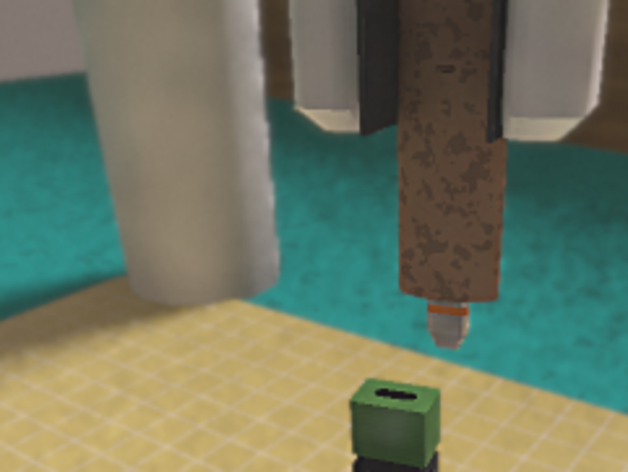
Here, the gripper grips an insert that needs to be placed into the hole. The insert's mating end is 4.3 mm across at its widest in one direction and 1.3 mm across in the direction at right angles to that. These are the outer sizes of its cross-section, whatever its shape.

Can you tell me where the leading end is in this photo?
(447, 346)
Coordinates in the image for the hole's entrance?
(395, 394)
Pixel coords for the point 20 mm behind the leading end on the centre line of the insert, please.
(451, 147)
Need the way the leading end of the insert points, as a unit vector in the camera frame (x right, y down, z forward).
[0.01, 0.90, 0.44]
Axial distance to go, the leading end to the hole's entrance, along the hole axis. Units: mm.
7 mm
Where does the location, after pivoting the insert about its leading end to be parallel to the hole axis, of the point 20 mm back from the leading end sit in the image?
(452, 148)
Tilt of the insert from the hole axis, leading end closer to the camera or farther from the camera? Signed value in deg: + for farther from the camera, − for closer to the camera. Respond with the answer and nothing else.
-1
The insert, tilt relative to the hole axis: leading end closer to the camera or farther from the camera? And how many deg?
1 deg closer
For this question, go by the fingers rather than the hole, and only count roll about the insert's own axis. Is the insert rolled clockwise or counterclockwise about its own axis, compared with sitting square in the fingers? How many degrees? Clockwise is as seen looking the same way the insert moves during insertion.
Hard to tell from this view: probably between 20 deg clockwise and 10 deg counterclockwise. A closer look or another angle would help.
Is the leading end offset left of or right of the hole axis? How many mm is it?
5 mm right
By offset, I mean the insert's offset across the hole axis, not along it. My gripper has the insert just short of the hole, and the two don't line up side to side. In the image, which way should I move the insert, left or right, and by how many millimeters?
Left, 5 mm
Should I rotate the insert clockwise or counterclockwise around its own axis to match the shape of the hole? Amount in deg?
Can't tell exactly from this view: probably between 7 deg clockwise and 23 deg counterclockwise. I'd look again from closer, or from another side.
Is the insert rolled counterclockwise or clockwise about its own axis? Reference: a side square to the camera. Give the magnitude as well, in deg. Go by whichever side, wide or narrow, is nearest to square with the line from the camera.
Hard to tell from this view: somewhere between 25 deg clockwise and 4 deg counterclockwise. A closer look or another angle would help.
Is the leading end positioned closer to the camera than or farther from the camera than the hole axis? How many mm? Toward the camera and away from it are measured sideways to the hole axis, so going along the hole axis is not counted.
2 mm closer
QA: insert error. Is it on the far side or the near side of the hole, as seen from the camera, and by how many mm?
Near side, 2 mm
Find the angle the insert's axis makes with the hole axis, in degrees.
1
